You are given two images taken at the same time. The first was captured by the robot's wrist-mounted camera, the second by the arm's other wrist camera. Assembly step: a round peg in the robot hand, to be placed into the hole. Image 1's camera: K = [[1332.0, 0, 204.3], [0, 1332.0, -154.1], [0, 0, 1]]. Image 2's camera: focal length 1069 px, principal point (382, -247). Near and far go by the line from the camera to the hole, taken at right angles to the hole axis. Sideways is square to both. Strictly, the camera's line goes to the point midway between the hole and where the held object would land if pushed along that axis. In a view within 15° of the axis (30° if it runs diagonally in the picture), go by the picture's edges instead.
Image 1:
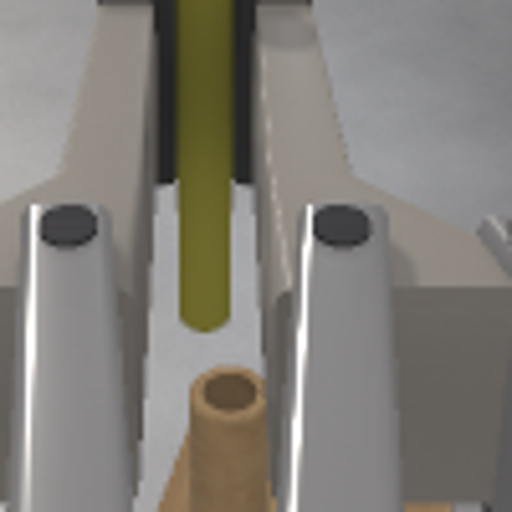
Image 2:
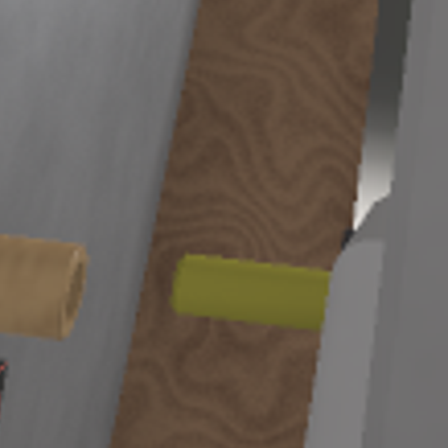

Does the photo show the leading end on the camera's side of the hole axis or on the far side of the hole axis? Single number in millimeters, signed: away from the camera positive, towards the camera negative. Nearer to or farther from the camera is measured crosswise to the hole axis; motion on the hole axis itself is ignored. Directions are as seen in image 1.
-1.3
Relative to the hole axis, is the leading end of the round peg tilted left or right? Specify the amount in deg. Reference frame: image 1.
0°
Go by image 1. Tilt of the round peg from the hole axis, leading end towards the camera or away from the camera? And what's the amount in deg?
0°
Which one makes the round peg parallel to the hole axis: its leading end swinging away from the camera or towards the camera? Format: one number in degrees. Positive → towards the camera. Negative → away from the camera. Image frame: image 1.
0
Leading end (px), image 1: (204, 318)
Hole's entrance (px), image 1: (230, 391)
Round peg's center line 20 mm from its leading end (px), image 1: (204, 176)
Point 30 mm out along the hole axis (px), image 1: (231, 184)
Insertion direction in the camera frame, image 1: [0.00, 0.95, 0.33]
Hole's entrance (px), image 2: (75, 292)
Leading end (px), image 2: (176, 282)
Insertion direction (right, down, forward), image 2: [-0.99, -0.12, 0.01]
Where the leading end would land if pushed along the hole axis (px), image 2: (75, 270)
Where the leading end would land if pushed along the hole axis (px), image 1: (204, 399)
